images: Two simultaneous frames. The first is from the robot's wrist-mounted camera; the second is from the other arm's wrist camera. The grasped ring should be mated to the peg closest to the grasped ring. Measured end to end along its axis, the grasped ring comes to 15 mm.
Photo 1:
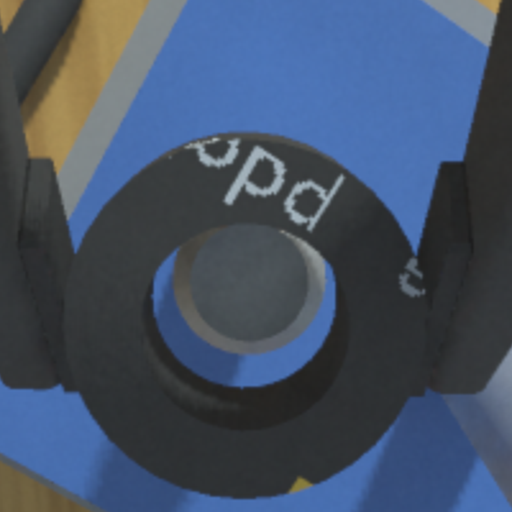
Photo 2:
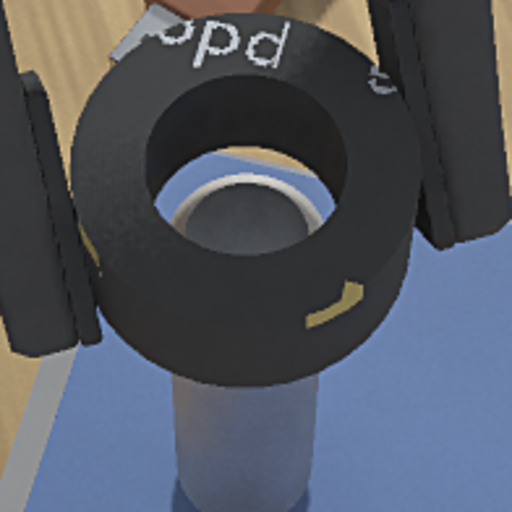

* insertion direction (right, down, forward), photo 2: [-0.01, 0.56, 0.83]
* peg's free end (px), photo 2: (246, 239)
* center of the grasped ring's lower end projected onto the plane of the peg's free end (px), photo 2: (244, 248)
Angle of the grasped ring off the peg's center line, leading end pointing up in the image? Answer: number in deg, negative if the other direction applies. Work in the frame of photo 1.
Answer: 0
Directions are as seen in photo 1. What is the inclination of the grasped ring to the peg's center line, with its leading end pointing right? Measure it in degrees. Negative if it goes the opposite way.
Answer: 0
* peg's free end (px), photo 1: (249, 283)
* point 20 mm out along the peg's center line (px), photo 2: (247, 145)
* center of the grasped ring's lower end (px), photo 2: (244, 232)
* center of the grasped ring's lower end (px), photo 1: (244, 298)
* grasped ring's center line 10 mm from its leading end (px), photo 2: (245, 185)
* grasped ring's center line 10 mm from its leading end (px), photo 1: (244, 319)
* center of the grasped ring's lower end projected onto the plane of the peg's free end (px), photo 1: (244, 292)
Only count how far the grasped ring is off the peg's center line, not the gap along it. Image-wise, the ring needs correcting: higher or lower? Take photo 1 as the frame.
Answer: Higher
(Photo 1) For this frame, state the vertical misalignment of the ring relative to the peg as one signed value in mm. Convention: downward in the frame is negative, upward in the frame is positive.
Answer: -0.9 mm
